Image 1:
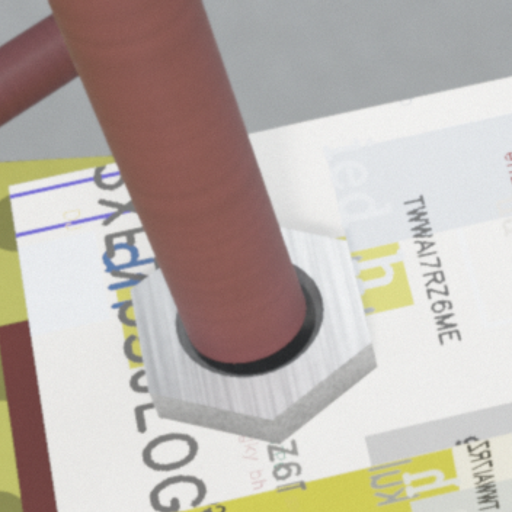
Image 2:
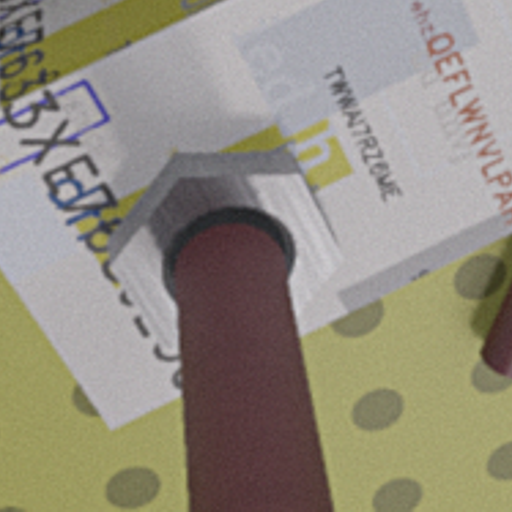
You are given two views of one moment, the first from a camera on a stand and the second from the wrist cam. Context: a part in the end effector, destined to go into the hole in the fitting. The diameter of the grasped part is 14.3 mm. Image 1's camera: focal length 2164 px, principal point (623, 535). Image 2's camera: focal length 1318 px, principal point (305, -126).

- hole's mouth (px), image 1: (249, 315)
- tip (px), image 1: (246, 315)
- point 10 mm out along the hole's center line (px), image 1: (234, 265)
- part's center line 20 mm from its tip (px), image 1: (201, 198)
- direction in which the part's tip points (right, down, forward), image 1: [0.10, 0.57, 0.82]
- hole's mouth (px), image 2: (229, 263)
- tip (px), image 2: (230, 272)
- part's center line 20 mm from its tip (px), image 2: (243, 374)
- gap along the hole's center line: 1.0 mm
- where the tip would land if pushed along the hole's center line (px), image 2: (229, 267)
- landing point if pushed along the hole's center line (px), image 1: (247, 320)
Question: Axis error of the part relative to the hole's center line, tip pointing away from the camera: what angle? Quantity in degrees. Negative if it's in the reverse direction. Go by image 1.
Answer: -7
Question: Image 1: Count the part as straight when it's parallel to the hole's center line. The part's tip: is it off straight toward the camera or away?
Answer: Toward, by 7°.
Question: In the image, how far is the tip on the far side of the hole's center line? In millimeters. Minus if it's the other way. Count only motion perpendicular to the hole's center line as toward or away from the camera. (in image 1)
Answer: -0.6
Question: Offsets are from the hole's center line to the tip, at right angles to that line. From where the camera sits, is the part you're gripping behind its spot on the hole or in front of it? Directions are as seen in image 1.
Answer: In front
